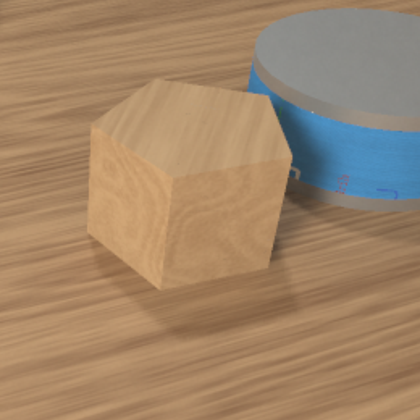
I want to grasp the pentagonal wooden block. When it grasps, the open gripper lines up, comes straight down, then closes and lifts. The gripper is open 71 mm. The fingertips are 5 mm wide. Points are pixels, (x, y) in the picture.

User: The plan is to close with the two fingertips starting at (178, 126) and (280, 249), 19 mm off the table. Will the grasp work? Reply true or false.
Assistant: true
